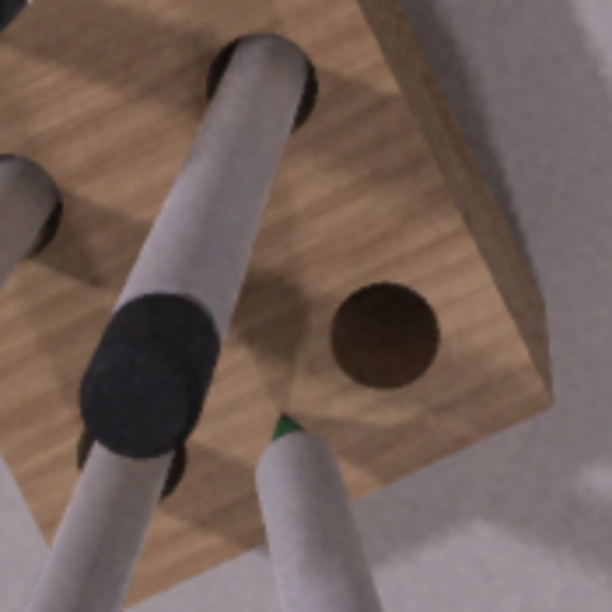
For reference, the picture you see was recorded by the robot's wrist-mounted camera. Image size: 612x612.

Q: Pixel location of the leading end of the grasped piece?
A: [283, 416]

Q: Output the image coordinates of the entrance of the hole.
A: [384, 336]

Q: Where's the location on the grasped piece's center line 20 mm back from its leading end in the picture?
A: [305, 505]

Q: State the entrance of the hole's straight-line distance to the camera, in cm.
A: 23.8 cm

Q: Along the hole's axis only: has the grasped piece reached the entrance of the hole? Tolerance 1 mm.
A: Yes

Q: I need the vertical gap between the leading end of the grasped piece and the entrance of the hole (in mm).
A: 0.3

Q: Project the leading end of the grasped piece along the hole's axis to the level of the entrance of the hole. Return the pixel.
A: [283, 415]

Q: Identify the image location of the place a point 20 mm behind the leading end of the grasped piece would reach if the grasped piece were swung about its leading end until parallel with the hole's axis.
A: [264, 503]

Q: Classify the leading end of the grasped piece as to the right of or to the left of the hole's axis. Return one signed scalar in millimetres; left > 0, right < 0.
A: 10.4

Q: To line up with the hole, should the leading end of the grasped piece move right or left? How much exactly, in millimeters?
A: 10.4 mm right

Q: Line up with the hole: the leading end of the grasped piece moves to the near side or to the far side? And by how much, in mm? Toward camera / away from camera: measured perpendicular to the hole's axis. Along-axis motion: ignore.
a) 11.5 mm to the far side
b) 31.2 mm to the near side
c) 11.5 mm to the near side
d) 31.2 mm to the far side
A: c

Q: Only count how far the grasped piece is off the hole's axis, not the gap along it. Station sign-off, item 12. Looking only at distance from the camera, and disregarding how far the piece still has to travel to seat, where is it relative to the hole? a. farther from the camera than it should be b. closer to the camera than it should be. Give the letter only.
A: a

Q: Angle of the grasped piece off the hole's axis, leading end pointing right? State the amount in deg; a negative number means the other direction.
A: -13
